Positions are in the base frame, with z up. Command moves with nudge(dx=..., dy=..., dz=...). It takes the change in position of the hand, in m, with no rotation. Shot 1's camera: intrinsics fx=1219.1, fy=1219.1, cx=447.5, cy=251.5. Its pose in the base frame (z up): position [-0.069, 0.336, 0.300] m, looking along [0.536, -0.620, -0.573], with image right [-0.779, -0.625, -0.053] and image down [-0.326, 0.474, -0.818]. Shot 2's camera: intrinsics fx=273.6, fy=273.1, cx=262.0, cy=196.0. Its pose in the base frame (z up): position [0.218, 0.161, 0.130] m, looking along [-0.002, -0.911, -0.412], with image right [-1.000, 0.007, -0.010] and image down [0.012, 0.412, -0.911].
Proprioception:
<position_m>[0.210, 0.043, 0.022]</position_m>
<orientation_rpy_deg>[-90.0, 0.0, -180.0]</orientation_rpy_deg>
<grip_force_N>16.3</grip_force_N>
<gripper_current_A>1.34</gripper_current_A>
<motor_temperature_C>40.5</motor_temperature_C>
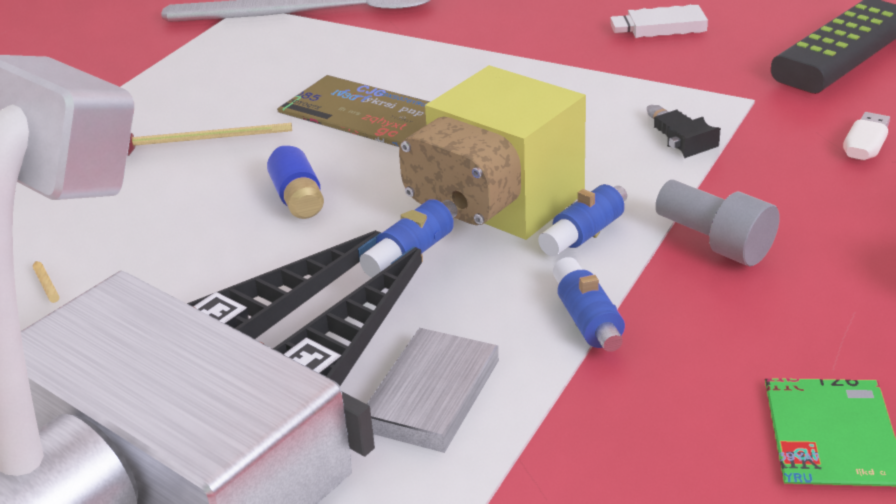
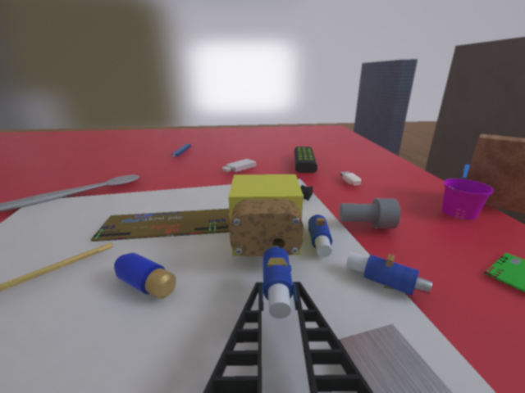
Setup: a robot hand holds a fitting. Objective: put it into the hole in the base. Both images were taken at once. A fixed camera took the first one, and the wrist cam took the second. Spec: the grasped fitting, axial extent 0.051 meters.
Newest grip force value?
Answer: 16.3 N
